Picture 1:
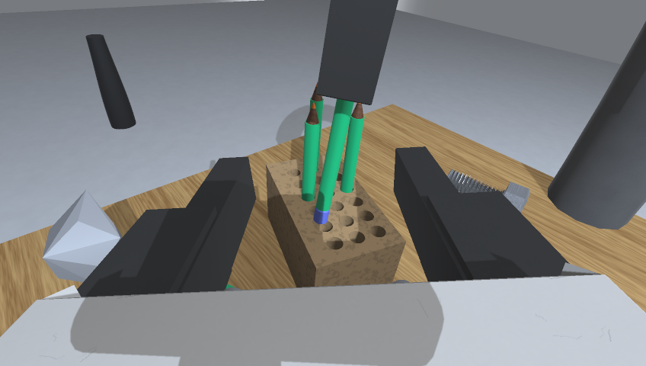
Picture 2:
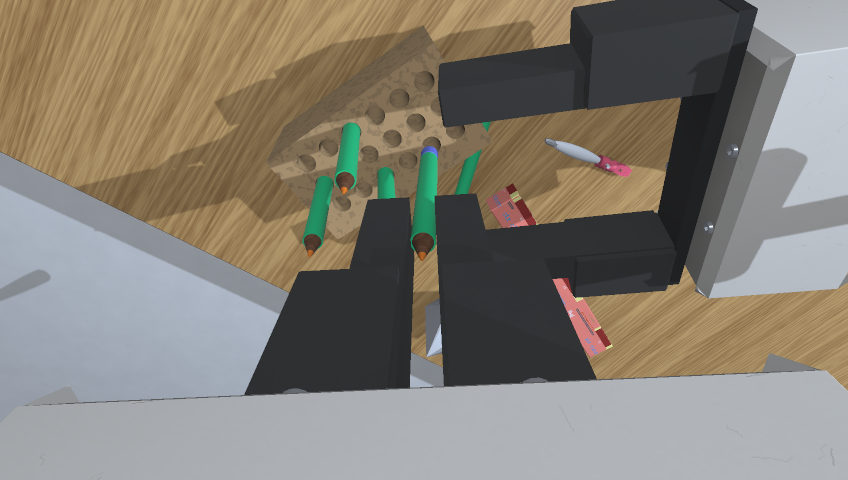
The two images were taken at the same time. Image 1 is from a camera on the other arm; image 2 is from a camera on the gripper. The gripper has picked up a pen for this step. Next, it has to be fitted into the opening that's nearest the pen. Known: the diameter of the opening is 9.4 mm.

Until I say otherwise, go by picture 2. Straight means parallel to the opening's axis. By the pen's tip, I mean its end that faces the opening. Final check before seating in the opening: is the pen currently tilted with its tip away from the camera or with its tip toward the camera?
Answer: It is tilted with its tip 6.0° away from the camera.
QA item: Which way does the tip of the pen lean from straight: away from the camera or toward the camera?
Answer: The tip leans 6.0° away from the camera.
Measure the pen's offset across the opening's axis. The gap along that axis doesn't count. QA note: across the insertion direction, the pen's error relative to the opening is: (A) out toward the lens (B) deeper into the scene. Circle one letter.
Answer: B
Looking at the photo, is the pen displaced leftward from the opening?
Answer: Yes
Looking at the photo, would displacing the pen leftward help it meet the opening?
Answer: No
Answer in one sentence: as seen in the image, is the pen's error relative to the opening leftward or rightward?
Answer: Its error is leftward.
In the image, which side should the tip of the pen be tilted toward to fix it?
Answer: Left
